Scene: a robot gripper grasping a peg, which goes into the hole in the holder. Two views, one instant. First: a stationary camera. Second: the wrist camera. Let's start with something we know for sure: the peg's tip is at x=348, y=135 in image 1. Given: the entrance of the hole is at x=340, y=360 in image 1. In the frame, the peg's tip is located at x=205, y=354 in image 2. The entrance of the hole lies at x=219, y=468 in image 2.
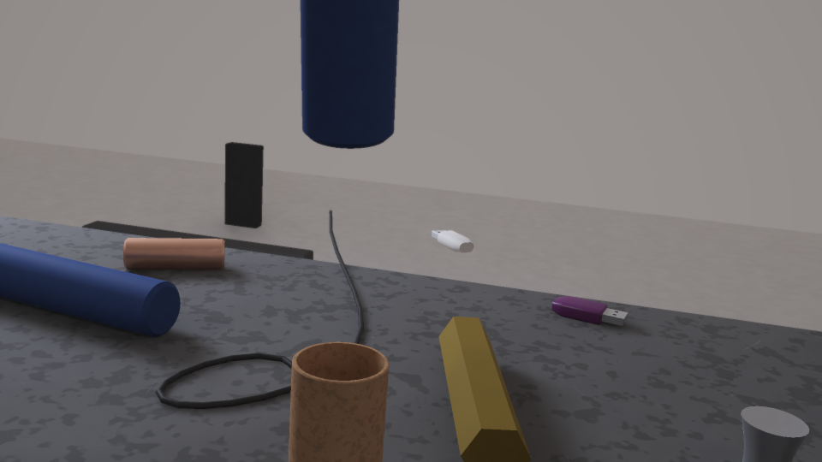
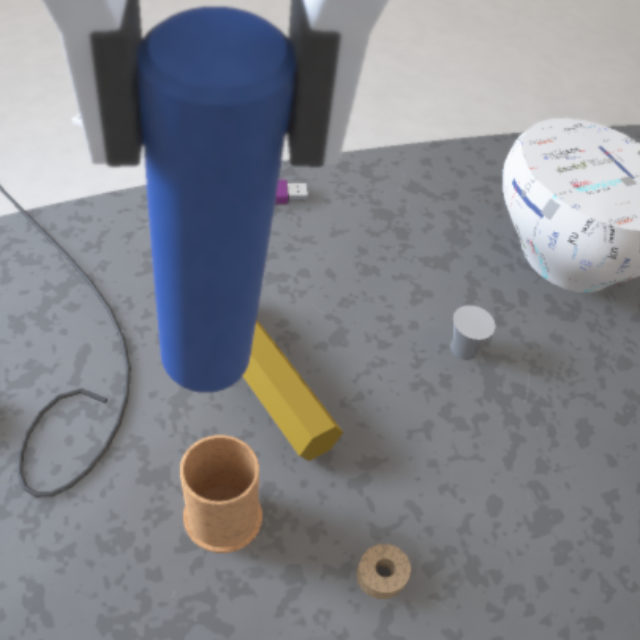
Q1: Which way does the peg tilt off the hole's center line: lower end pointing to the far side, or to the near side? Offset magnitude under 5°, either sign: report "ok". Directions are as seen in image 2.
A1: far side

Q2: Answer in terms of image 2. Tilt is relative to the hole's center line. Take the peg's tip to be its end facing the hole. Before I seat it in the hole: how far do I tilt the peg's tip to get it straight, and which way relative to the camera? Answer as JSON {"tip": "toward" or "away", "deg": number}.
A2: {"tip": "toward", "deg": 10.9}

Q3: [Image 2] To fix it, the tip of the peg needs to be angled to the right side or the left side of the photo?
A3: It needs to be angled to the right side.

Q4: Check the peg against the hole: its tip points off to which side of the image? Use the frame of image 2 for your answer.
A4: Left
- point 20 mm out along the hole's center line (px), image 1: x=344, y=301
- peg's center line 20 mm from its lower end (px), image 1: x=349, y=68
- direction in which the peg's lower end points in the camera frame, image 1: [-0.05, 0.90, 0.43]
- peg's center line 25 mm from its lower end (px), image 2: x=207, y=313
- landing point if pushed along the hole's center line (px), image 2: x=214, y=467
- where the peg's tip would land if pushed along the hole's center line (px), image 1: x=336, y=358
